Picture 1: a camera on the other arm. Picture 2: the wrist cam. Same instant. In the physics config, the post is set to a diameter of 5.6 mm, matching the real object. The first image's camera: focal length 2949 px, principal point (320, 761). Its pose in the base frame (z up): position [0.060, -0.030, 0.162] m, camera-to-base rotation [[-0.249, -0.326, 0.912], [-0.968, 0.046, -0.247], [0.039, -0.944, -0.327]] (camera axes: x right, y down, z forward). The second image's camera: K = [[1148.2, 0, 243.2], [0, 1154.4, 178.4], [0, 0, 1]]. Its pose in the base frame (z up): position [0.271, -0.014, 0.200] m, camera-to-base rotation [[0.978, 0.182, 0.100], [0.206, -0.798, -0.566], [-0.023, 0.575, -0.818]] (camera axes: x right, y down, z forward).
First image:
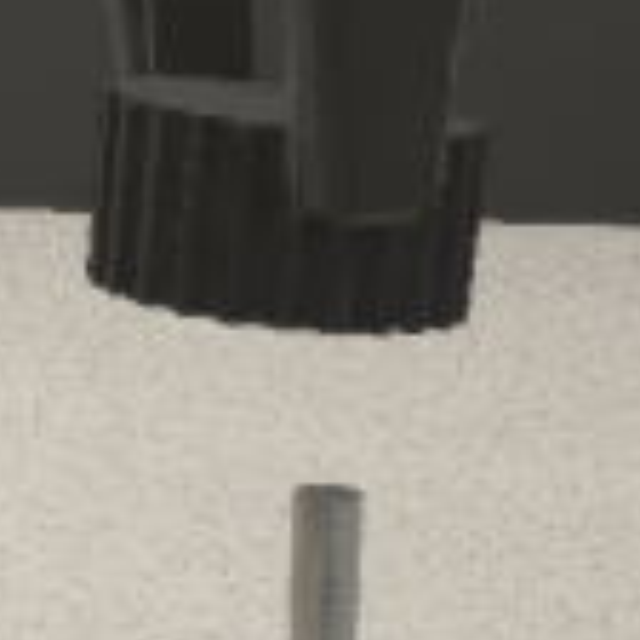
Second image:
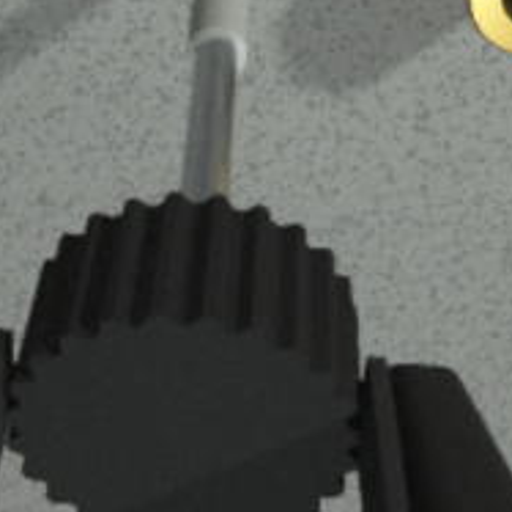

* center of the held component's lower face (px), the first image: (277, 295)
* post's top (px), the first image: (328, 492)
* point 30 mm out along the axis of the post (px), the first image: (344, 103)
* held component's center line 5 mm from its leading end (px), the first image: (284, 230)
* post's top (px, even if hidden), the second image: (199, 250)
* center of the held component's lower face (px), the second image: (196, 316)
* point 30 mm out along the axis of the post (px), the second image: (180, 474)
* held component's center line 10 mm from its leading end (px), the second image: (186, 401)
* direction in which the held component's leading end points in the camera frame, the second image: [0.05, -0.63, 0.78]
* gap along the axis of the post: 15.6 mm
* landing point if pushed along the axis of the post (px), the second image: (204, 214)
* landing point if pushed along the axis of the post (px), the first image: (271, 494)
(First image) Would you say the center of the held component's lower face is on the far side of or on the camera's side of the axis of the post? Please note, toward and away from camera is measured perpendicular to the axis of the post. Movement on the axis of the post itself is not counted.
camera's side
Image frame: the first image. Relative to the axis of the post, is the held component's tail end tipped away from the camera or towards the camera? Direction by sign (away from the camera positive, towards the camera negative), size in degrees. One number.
0
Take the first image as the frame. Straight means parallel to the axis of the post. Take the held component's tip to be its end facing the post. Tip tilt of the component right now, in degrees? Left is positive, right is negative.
+4°
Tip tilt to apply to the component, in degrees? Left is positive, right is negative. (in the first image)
-4°
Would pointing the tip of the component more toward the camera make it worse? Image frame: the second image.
Yes
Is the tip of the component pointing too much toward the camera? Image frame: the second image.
Yes
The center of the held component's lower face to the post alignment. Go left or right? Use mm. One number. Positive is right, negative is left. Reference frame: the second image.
-0.2
